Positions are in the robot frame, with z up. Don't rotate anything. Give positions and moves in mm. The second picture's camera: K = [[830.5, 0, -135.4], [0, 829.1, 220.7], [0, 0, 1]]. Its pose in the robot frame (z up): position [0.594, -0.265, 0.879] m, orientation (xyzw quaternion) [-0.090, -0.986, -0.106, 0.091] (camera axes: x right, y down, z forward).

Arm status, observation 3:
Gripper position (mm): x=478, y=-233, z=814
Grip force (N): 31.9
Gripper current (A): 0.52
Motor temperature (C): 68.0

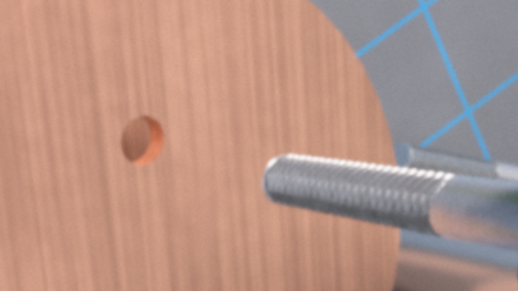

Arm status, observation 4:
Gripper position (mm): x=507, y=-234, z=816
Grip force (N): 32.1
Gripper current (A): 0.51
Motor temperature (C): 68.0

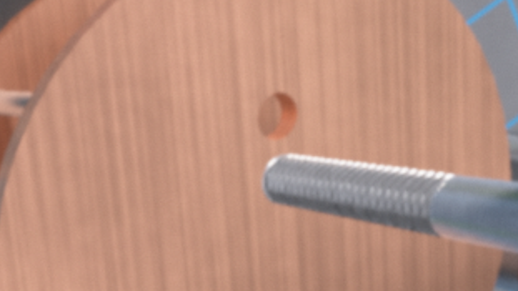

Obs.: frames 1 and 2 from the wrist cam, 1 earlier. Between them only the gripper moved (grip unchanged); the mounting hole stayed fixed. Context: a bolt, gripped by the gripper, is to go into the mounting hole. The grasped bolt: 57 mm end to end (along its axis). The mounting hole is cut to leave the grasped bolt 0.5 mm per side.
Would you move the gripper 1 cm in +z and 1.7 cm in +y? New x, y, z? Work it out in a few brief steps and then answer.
Now at x=507, y=-234, z=816
Move by x=0, y=17, z=10
x: 507 + 0 = 507
y: -234 + 17 = -217
z: 816 + 10 = 826
Answer: x=507, y=-217, z=826
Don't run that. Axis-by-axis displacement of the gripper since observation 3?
x=29, y=-1, z=2
